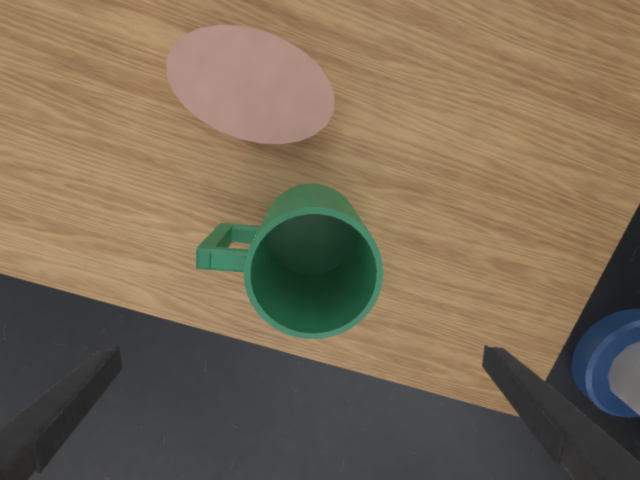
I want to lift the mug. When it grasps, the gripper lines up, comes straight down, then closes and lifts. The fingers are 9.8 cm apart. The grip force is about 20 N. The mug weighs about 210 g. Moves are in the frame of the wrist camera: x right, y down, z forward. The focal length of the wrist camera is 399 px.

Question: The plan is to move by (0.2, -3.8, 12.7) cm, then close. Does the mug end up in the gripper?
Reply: Yes
